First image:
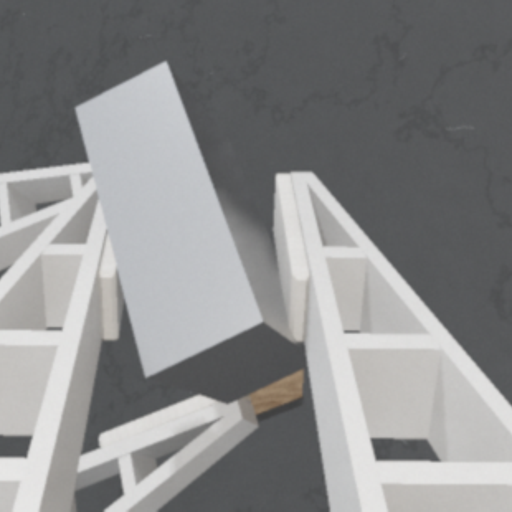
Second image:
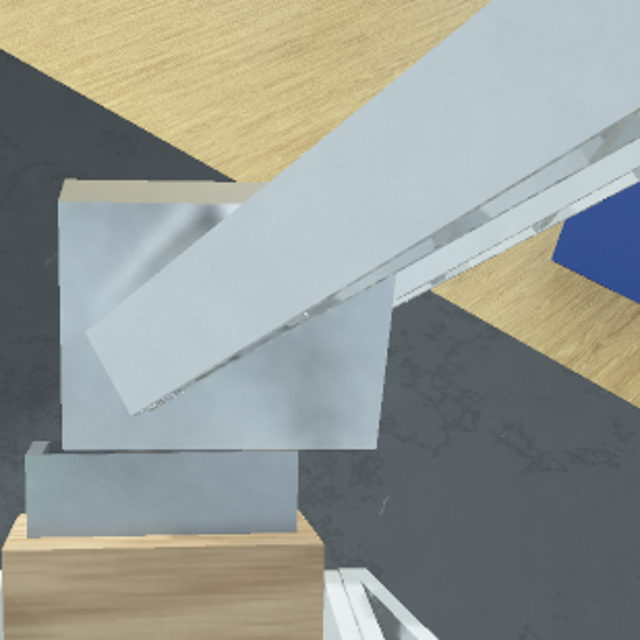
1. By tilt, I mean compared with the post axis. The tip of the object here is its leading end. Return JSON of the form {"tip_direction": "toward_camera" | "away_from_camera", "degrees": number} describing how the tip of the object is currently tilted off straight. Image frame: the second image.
{"tip_direction": "away_from_camera", "degrees": 15}
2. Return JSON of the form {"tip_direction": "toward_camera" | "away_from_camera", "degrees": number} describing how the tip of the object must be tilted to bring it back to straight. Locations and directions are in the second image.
{"tip_direction": "toward_camera", "degrees": 15}
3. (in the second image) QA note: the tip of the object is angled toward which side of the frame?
Left
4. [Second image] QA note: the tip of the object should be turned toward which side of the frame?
Right
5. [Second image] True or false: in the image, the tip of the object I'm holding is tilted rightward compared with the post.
False
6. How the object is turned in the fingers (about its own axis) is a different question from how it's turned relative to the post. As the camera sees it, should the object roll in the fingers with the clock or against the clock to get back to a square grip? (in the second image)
with the clock
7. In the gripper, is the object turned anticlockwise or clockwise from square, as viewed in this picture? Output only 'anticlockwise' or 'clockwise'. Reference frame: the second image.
anticlockwise
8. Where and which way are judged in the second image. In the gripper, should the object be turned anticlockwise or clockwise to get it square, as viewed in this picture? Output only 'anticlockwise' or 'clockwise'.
clockwise
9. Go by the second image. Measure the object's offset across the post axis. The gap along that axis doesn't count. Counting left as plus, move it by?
6.3 mm
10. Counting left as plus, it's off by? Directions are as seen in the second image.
-6.3 mm
